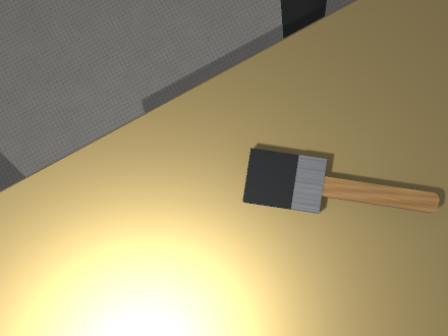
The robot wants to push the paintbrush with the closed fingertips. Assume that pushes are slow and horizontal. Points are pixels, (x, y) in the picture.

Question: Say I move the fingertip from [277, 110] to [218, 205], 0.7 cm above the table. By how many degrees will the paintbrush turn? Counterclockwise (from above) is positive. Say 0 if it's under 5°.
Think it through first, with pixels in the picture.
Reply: In the picture, it goes mostly down.
The center of mass is at [321, 186].
The push's line passes left of the center of mass.
Pushing down, left of the center of mass, turns it counterclockwise.
Answer: 15
